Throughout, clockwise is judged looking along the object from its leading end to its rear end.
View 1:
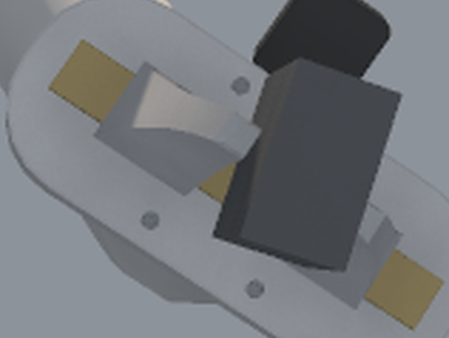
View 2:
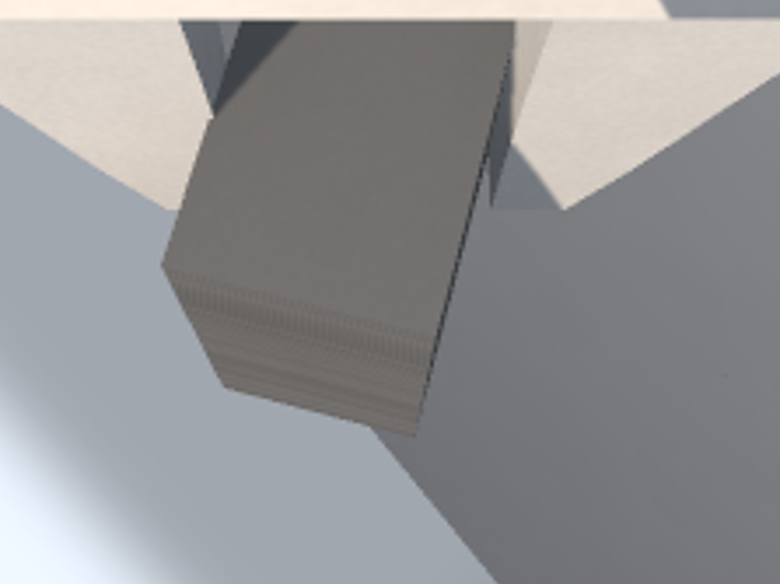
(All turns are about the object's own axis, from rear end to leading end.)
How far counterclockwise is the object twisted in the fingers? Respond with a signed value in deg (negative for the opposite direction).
15
